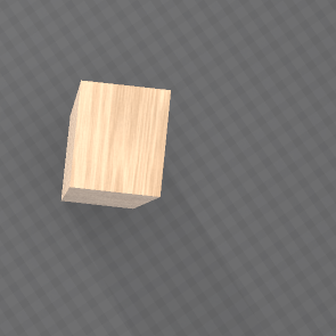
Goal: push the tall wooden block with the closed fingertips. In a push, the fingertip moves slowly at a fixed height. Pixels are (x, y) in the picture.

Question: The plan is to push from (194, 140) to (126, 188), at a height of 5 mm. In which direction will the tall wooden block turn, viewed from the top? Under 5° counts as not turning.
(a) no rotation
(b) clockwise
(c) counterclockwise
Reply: b
